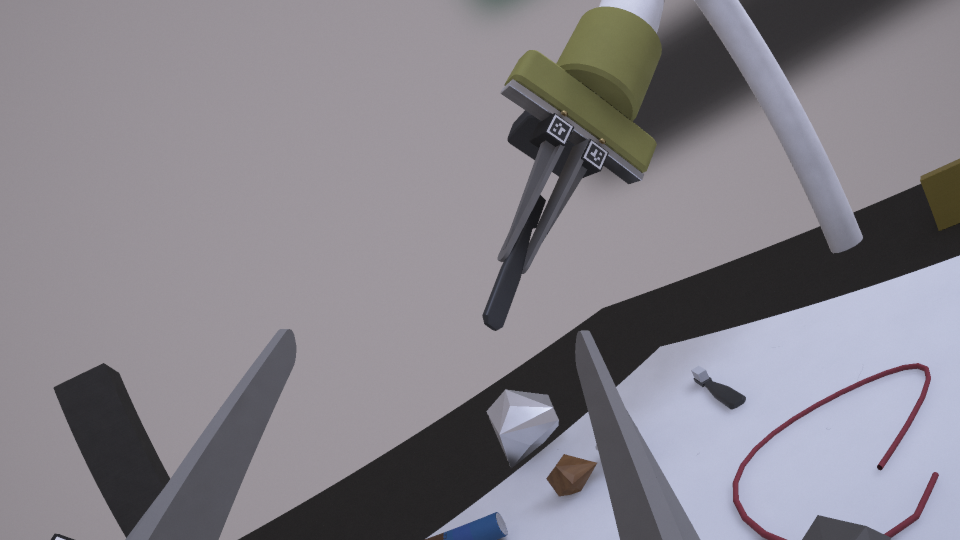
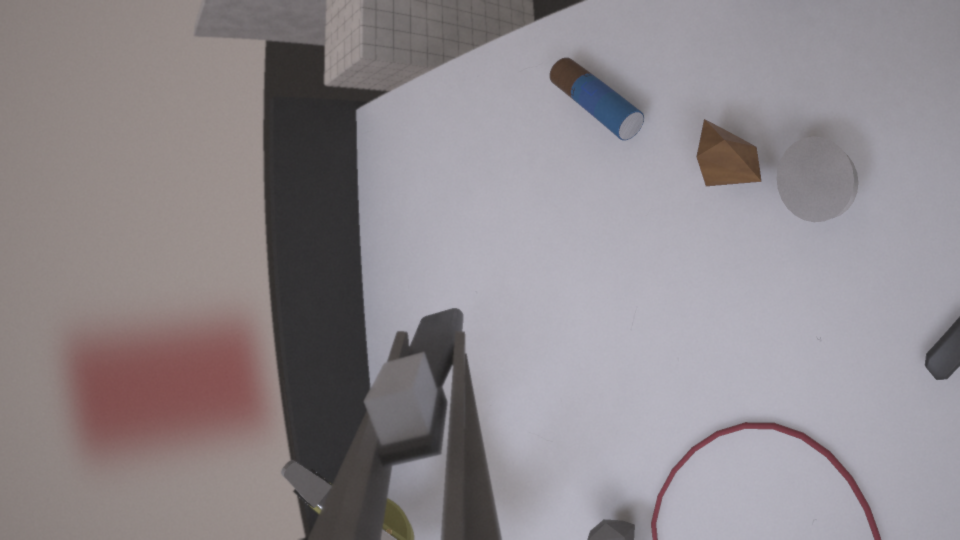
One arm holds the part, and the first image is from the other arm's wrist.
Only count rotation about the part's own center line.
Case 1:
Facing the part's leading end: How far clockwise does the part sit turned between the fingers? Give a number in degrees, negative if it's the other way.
+17
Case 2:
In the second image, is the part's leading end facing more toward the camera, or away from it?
Away
